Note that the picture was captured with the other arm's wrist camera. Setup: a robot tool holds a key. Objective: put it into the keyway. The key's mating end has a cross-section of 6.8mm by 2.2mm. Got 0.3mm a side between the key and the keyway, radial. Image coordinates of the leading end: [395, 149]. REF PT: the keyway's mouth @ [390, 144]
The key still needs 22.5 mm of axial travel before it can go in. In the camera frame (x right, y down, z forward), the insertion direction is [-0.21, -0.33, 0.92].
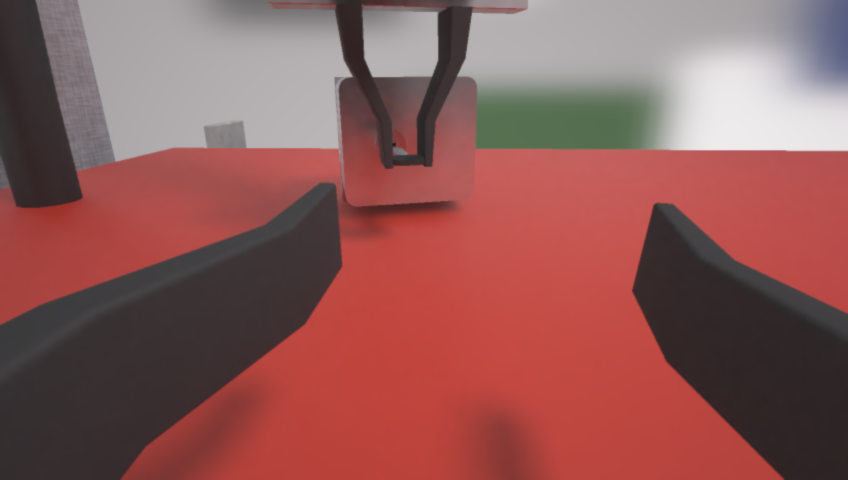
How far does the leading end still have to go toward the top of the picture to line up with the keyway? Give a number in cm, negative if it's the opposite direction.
0.0

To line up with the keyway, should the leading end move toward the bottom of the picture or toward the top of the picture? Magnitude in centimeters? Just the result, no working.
0.0 cm

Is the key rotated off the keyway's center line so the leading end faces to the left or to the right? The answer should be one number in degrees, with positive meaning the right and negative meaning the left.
0
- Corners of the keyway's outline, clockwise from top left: [385, 143], [395, 142], [395, 146], [385, 147]
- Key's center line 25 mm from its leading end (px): [402, 155]
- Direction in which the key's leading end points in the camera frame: [-0.21, -0.33, 0.92]
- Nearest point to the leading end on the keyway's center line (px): [395, 149]
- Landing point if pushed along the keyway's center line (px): [390, 144]
